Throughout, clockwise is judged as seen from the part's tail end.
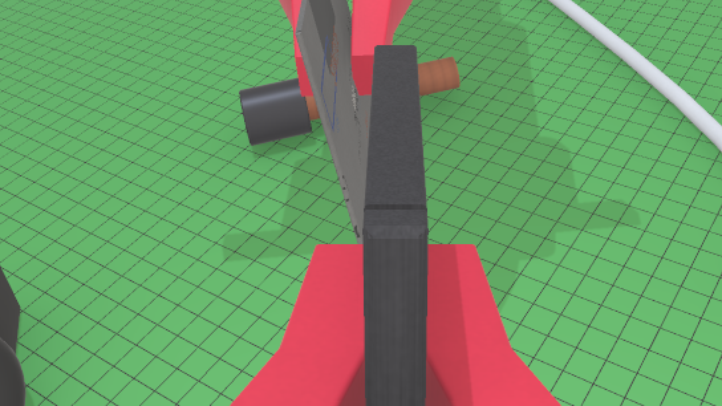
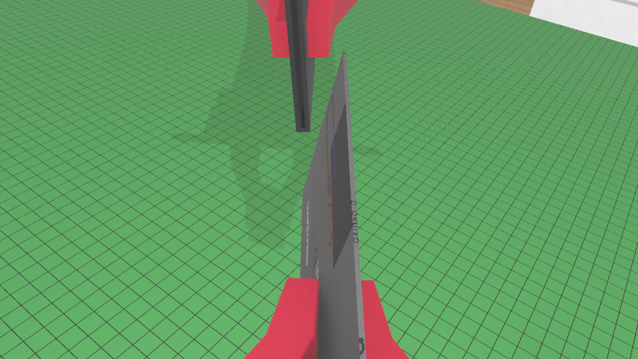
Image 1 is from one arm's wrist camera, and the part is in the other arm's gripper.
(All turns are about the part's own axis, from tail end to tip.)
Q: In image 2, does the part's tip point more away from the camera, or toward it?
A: Away
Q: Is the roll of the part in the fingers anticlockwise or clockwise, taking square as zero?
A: Clockwise
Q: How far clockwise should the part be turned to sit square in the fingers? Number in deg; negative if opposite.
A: -12
